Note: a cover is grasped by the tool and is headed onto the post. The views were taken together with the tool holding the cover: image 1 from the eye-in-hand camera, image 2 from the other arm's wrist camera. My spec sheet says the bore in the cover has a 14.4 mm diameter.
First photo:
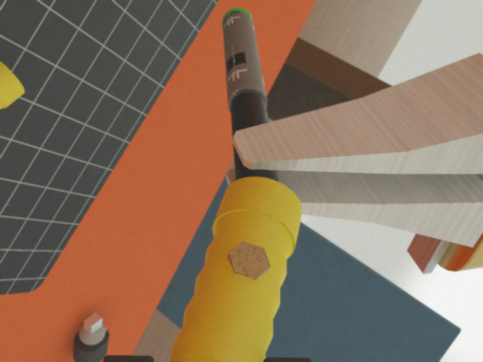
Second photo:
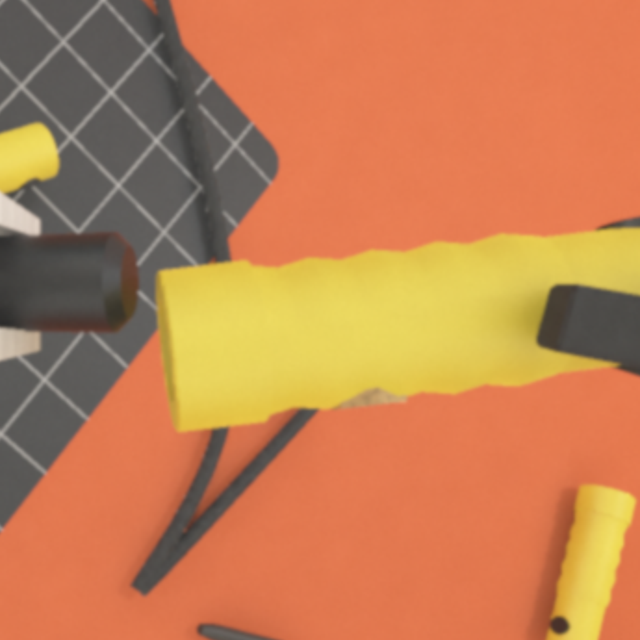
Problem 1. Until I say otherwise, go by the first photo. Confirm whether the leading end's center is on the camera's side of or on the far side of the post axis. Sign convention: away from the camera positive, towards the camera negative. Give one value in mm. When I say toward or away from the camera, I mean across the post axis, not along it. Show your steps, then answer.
The first photo: leading end at [262, 205], post at [261, 218]
The second photo: leading end at [166, 351], post at [130, 282]
Let g be the gap along the axis, d the offset away from the first photo's camera, and s the offset to the right in the first photo
s ≈ 0.9 mm
In the first photo it looks -3.6 mm out along the axis: 0.7 g + 0.72 d = -3.6
In the second photo it looks 5.0 mm out along the axis: 0.97 g - 0.04 d - 0.25 s = 5.0
Solving: g = 5.0 mm, d = -9.8 mm
Answer: -9.8
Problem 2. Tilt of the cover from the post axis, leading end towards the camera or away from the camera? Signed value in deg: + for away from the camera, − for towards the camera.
-3
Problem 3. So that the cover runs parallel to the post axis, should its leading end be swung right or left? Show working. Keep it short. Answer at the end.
Leading end at [262, 205]
30 mm back along its center line: [237, 293]
If it were straight, that would be at [273, 288]
The difference has a component of 36.9 px left
At about 4.11 px/mm, that's 36.9 / 4.11 = 9.0 mm
Its back end leans asin(9.0 / 30) = 17° that way, so its leading end points right
Answer: Left
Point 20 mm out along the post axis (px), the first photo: [267, 268]
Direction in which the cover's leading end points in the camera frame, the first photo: [0.24, -0.69, 0.68]
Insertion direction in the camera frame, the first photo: [-0.05, -0.64, 0.77]
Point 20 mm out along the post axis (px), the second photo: [275, 280]
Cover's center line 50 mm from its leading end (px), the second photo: [522, 308]
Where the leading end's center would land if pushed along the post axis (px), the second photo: [132, 351]
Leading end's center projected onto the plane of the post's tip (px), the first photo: [261, 193]
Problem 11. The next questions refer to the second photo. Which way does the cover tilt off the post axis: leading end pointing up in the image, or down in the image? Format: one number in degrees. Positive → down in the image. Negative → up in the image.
7
